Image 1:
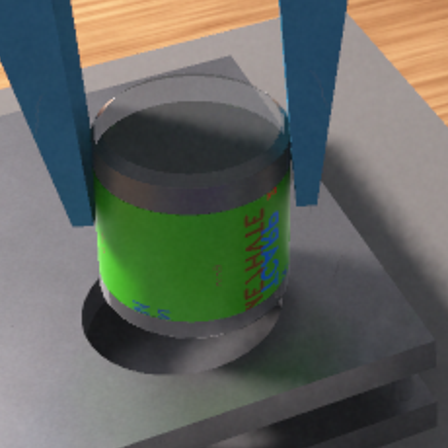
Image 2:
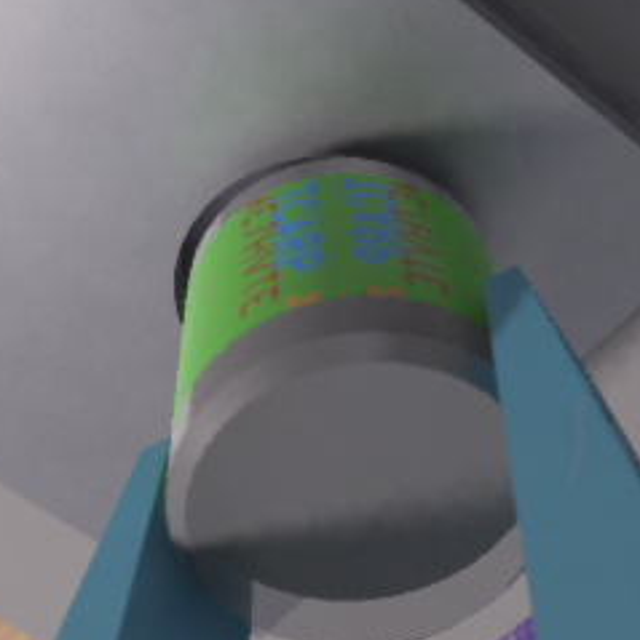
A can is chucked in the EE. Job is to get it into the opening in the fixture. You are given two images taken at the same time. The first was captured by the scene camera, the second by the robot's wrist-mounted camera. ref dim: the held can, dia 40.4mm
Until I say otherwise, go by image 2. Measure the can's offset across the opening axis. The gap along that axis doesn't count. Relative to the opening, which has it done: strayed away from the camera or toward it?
toward
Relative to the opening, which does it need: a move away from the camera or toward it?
away
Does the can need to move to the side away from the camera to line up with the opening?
Yes
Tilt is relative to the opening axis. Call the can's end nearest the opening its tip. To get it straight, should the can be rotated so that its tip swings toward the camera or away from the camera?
Toward the camera
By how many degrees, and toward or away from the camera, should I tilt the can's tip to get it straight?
3 degrees, toward the camera.
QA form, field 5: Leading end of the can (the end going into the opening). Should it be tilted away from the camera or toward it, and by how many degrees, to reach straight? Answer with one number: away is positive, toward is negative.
-3°
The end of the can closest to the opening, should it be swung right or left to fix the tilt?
It should be swung right.
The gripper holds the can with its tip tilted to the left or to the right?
The tip is tilted to the left.
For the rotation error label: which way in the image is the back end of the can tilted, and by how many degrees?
Right, 4°
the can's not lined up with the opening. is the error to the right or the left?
to the right
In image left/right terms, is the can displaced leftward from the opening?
No
